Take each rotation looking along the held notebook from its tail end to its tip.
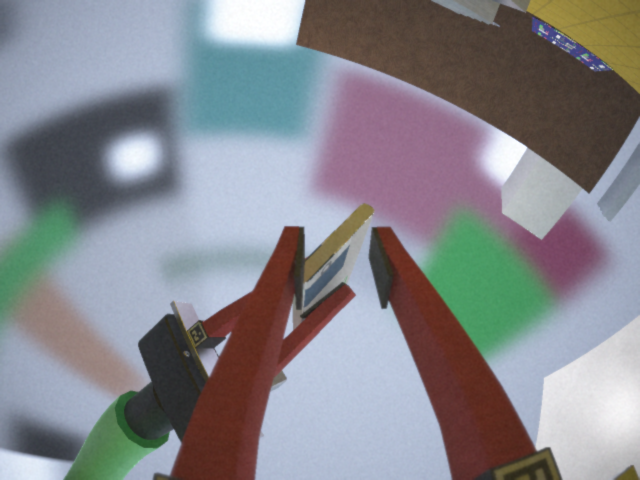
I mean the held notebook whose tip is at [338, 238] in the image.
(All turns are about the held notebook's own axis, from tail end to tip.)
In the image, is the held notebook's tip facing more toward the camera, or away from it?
Toward

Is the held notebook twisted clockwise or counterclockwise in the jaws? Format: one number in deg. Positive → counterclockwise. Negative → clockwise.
-17
